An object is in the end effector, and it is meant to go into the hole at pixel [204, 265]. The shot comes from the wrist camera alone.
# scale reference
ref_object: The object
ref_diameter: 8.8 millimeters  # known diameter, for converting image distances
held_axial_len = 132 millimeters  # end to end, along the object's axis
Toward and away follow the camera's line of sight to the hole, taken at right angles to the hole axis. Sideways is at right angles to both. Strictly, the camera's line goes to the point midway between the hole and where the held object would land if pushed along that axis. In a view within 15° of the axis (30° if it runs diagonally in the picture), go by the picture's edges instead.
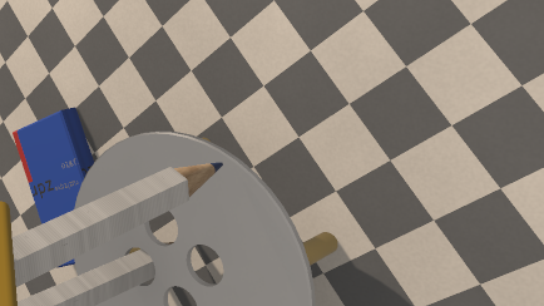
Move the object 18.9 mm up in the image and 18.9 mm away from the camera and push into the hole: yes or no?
No. That move goes the wrong way. Tilt the object's rear end 3.5 degrees up in the image and 3.7 degrees toward the camera, pivoting on its leading end. Shift the object 18.9 mm down in the image and 18.9 mm away from the camera. Then push it straight in.
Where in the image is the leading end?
(221, 164)
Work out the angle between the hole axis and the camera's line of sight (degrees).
39.3
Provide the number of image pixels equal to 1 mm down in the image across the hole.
4.5
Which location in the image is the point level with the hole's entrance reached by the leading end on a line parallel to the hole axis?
(229, 161)
